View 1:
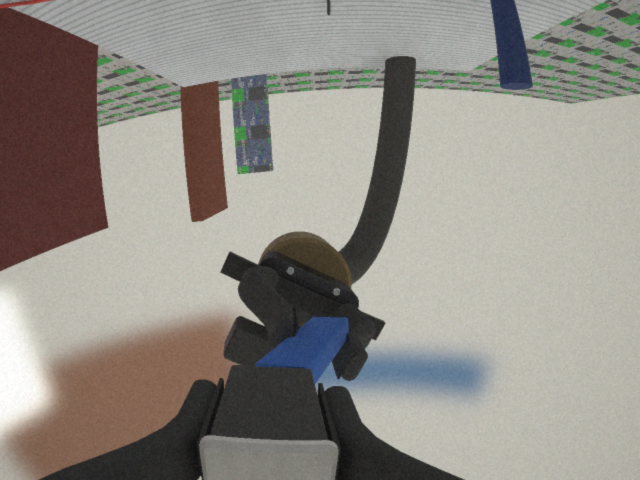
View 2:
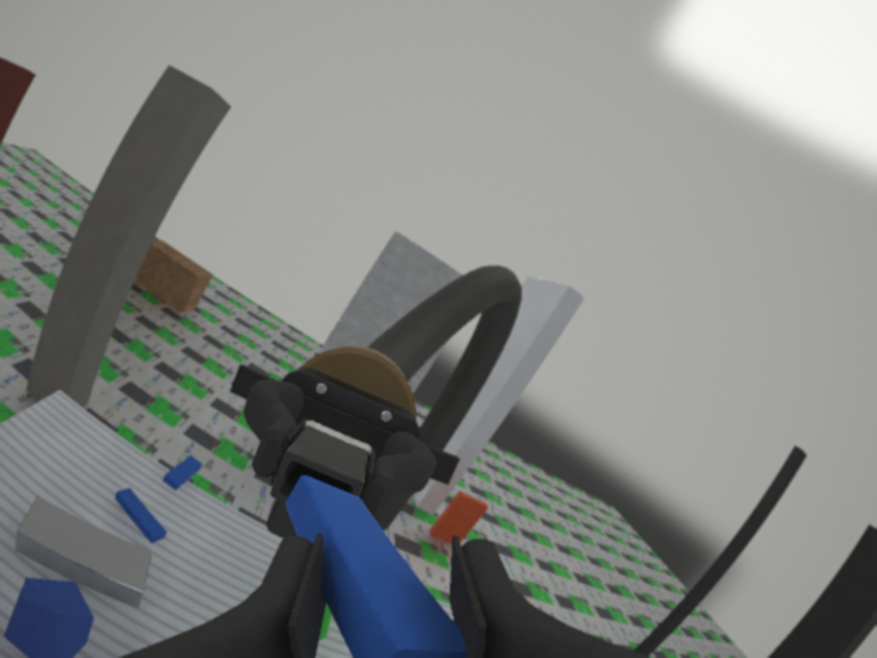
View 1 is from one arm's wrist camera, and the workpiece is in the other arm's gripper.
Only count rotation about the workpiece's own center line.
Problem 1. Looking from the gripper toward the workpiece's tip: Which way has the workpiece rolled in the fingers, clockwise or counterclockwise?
clockwise
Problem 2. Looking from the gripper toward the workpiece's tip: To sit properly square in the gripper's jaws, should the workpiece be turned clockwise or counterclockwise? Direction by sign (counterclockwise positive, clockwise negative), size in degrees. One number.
33
